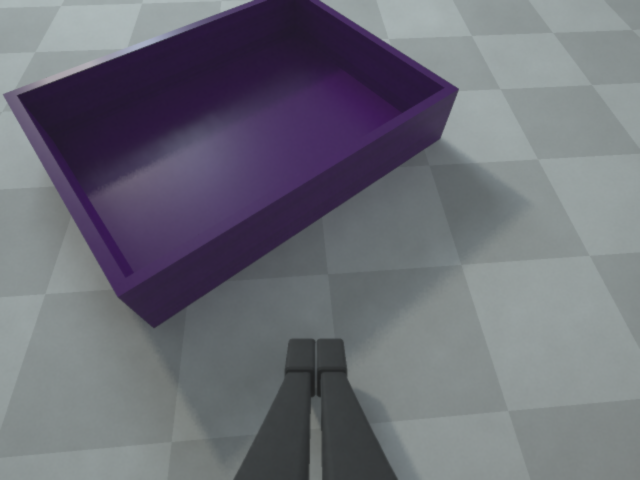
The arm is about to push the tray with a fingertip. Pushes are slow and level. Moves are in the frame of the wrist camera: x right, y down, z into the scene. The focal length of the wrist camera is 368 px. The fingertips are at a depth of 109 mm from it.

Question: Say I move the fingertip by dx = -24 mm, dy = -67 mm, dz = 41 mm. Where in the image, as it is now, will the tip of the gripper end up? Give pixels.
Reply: [259, 155]

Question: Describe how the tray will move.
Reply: It slides along with almost no turn.

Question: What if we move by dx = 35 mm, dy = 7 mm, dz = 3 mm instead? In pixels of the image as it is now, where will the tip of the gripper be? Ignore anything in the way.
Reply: [429, 372]

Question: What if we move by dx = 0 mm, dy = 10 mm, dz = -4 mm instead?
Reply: [315, 390]

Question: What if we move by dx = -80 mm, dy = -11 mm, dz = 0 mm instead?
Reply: [46, 314]
